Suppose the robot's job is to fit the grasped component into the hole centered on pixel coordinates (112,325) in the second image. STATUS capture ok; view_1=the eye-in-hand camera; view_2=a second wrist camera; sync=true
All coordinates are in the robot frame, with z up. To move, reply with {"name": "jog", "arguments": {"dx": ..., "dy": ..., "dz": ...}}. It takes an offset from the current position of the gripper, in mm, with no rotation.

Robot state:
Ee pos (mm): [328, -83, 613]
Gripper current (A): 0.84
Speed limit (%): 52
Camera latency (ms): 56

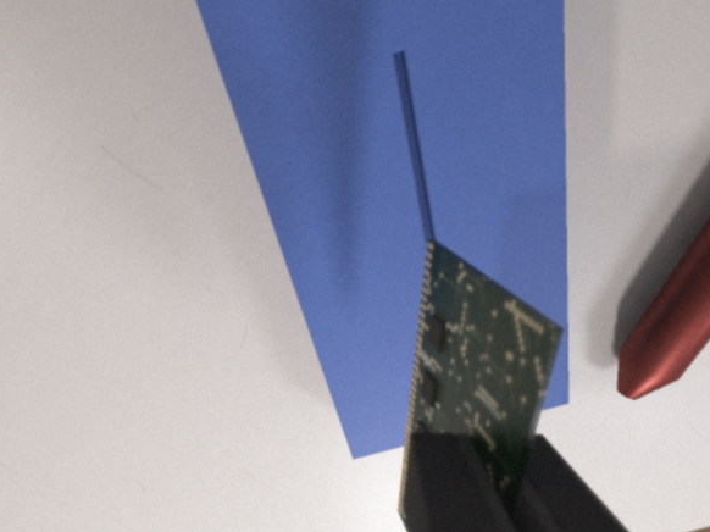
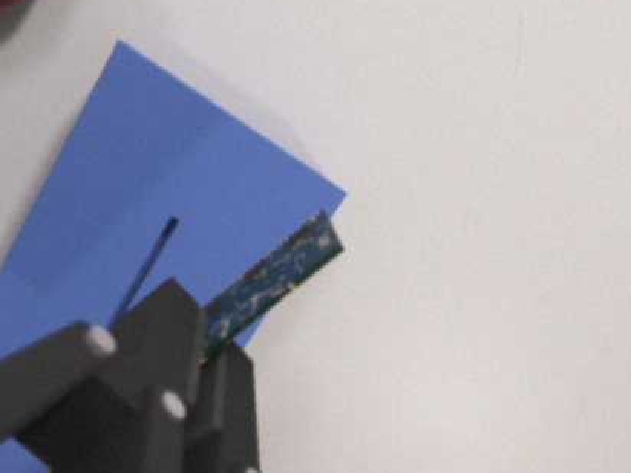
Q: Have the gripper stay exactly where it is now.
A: {"name": "jog", "arguments": {"dx": 0, "dy": 0, "dz": 0}}
